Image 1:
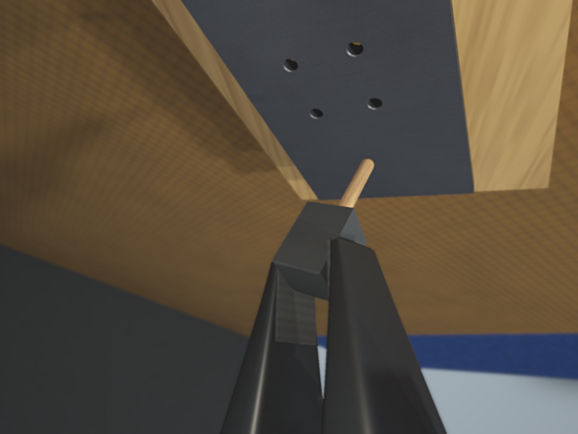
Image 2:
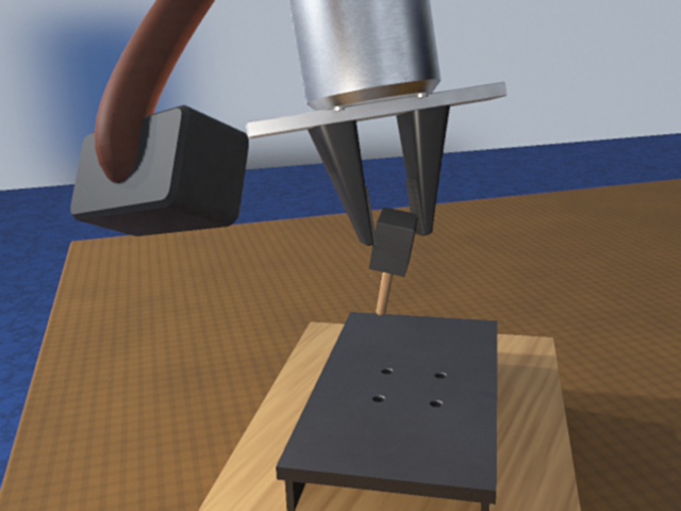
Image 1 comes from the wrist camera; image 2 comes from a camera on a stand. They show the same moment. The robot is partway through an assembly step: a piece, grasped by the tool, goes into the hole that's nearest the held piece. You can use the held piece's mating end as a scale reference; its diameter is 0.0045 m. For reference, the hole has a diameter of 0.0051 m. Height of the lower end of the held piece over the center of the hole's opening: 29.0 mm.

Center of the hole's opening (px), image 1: x=374, y=103

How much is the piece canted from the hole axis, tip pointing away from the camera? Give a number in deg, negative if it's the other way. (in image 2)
11

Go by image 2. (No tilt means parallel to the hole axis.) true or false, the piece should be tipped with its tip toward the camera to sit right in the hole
true
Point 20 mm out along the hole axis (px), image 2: x=386, y=332
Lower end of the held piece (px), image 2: x=380, y=314
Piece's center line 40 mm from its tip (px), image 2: x=394, y=237
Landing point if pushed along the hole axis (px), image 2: x=381, y=372
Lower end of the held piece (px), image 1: x=369, y=160

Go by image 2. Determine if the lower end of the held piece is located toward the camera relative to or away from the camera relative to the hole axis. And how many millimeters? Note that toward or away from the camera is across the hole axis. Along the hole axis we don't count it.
Toward, 1.0 mm

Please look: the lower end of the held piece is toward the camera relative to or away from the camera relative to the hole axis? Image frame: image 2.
Toward
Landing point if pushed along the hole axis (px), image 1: x=380, y=99
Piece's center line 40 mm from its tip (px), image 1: x=319, y=255
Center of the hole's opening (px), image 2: x=387, y=371

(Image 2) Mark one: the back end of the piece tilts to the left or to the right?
right

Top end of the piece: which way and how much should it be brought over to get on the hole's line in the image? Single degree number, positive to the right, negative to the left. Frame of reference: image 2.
-9°

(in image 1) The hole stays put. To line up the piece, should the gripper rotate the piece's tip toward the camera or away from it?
Rotate the tip 5° toward the camera.

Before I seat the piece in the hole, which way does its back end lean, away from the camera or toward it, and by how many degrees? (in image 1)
Toward the camera, by 5 degrees.
